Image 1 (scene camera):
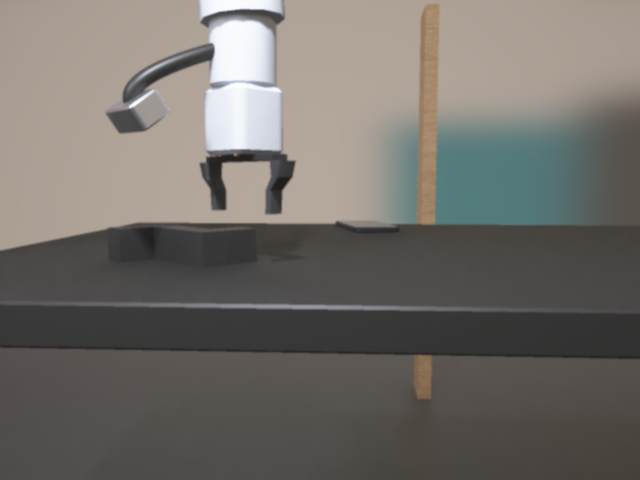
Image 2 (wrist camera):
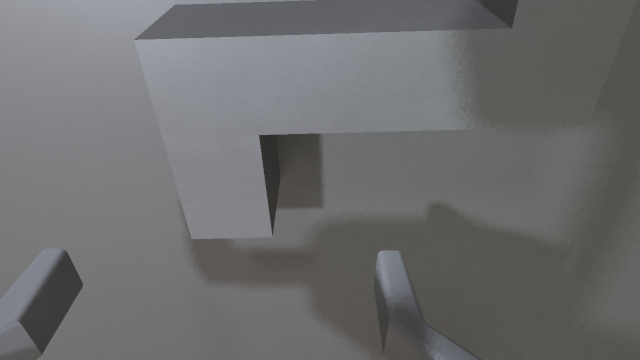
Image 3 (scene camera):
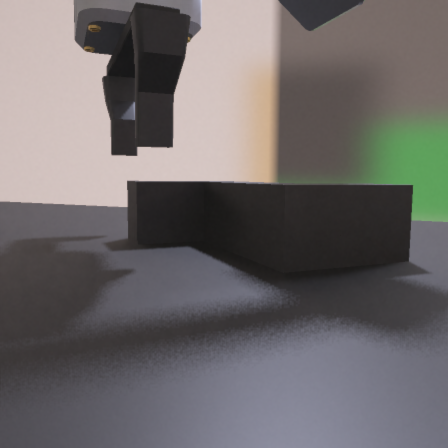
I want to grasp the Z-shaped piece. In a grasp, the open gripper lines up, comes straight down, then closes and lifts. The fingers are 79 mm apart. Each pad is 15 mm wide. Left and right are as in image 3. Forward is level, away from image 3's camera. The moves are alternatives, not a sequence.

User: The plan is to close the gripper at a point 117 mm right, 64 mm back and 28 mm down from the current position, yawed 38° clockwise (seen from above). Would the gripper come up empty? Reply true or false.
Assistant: true

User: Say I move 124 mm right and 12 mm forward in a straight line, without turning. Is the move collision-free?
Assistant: Yes.

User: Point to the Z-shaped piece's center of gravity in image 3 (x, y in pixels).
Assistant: [248, 215]
